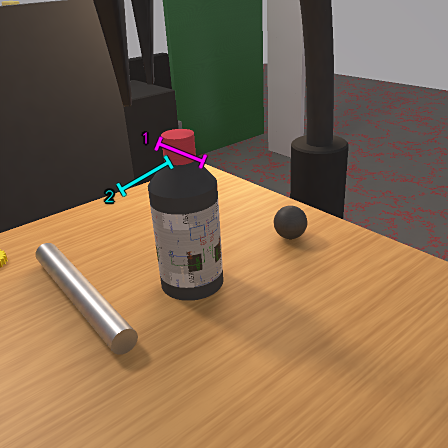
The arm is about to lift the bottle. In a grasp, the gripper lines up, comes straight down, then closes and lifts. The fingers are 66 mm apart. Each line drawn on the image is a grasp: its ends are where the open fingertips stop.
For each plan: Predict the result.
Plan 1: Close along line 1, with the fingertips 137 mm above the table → It's held firmly, and lifts cleanly.
